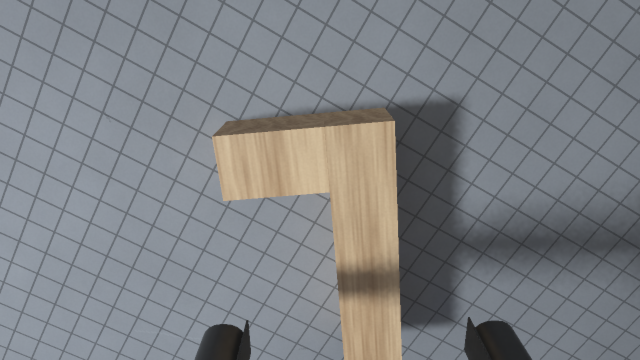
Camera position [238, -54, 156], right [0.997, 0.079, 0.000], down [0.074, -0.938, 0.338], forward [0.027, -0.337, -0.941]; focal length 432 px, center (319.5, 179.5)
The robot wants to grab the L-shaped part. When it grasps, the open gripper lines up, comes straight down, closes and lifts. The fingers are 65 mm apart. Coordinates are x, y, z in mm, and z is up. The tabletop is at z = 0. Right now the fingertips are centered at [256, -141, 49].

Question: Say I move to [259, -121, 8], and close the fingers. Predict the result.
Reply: It's held firmly, and lifts cleanly.

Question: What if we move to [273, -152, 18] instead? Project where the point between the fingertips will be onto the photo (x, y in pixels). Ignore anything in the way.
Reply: [392, 306]

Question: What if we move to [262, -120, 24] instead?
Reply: [375, 236]

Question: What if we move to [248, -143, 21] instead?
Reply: [327, 286]

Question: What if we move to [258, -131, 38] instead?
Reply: [362, 286]

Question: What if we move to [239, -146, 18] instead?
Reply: [302, 287]

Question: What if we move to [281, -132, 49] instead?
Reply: [442, 317]

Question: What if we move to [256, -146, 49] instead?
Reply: [355, 349]
